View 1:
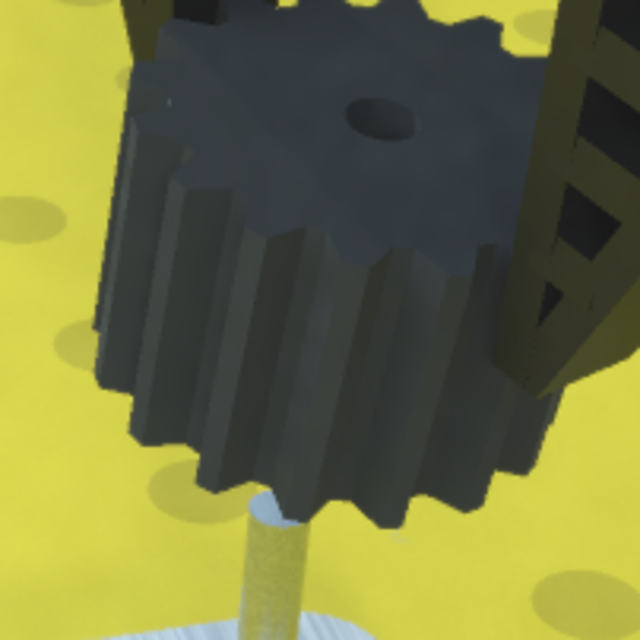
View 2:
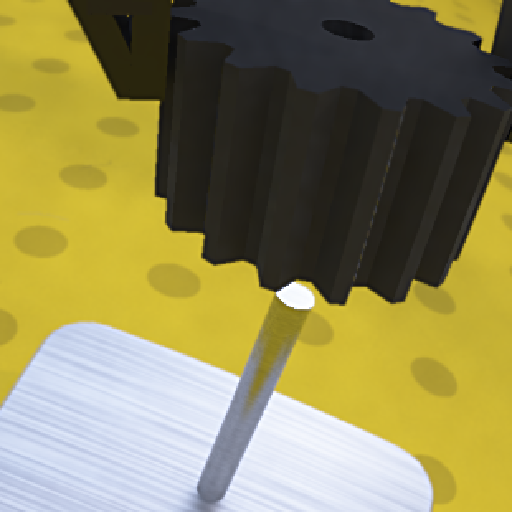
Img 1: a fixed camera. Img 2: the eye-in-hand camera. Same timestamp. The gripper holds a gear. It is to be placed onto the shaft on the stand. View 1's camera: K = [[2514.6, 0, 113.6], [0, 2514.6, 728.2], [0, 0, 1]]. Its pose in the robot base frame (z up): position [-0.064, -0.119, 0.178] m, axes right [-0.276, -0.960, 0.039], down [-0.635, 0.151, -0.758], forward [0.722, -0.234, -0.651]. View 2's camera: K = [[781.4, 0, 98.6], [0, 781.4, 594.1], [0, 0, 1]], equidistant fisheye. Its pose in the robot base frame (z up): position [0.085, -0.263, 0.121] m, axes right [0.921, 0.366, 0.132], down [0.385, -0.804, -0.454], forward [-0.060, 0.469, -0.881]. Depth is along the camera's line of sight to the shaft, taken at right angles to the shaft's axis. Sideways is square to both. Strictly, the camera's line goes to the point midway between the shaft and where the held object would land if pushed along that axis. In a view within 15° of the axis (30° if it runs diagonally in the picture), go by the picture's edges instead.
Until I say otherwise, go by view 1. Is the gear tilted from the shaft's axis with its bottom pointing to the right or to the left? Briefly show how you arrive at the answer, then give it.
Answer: Bottom at (323, 370)
20 mm back along its center line: (376, 144)
If it were straight, that would be at (349, 127)
The difference has a component of 27.7 px to the right
At about 14.36 px/mm, that's 27.7 / 14.36 = 1.9 mm
Its back end leans asin(1.9 / 20) = 5° that way, so its bottom points to the left
So: Left

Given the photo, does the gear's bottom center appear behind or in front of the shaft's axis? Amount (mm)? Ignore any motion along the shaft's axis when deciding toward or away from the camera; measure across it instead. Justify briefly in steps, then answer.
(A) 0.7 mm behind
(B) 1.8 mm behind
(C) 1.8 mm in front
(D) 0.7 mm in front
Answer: View 1: bottom at (323, 370), shaft at (280, 508)
View 2: bottom at (310, 203), shaft at (295, 295)
Let g be the gap along the axis, d the offset away from view 1's camera, and s the offset to the right in view 1
s ≈ 2.1 mm
In view 1 it looks 10.6 mm out along the axis: 0.82 g + 0.58 d = 10.6
In view 2 it looks -2.4 mm across the axis (right is positive): 0.94 d - 0.35 s = -2.4
Solving: g = 14.2 mm, d = -1.8 mm
So: C

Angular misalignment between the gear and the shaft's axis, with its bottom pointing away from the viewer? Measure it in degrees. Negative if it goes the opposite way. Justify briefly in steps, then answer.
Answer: Bottom at (323, 370)
20 mm back along its center line: (376, 144)
If it were straight, that would be at (349, 127)
The difference has a component of 12.2 px toward the viewer
At about 6.69 px/mm, that's 12.2 / 6.69 = 1.8 mm
Its back end leans asin(1.8 / 20) = 5° that way, so its bottom points away from the viewer
So: 5

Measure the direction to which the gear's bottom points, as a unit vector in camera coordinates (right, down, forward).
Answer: [-0.12, 0.68, 0.72]

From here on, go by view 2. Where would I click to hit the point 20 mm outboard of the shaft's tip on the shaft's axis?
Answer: (349, 167)

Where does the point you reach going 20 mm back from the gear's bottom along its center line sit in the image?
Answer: (344, 47)

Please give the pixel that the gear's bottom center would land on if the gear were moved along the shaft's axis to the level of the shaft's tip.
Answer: (274, 293)

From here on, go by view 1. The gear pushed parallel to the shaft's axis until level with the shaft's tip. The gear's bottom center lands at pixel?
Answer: (306, 523)

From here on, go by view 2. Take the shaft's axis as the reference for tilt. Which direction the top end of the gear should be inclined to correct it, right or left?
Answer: It should be inclined to the right.

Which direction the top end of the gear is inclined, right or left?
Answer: It is inclined to the left.
